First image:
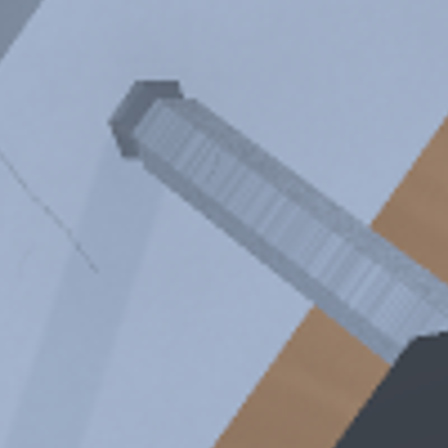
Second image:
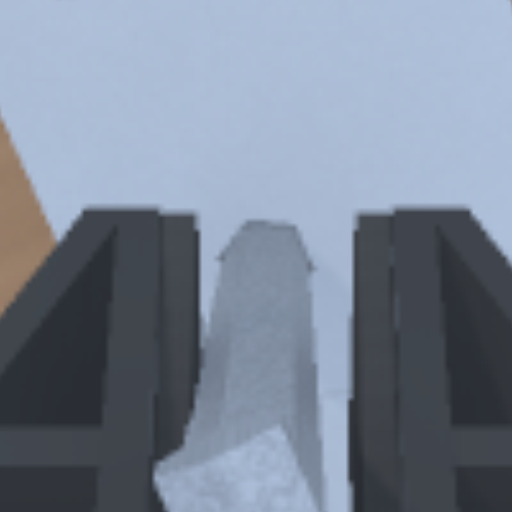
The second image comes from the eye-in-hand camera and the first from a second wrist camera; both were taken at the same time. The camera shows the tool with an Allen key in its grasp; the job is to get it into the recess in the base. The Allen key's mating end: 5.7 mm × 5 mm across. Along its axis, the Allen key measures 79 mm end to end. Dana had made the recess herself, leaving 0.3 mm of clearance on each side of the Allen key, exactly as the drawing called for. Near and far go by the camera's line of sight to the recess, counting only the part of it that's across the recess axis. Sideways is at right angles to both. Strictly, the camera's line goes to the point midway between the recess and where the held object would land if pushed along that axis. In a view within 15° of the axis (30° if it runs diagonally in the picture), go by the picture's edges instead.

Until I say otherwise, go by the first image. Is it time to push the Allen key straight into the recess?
Yes. It's lined up and straight, so slide it straight in.
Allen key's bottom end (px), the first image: (167, 131)
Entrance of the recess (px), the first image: (150, 120)
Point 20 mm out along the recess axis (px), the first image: (305, 239)
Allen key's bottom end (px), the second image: (265, 266)
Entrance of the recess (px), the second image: (265, 263)
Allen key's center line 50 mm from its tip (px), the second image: (256, 395)
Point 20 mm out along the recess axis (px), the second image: (261, 305)
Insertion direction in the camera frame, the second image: [0.01, -0.15, 0.99]
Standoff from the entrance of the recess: 0.22 cm
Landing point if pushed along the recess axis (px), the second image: (265, 262)
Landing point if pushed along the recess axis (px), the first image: (151, 119)
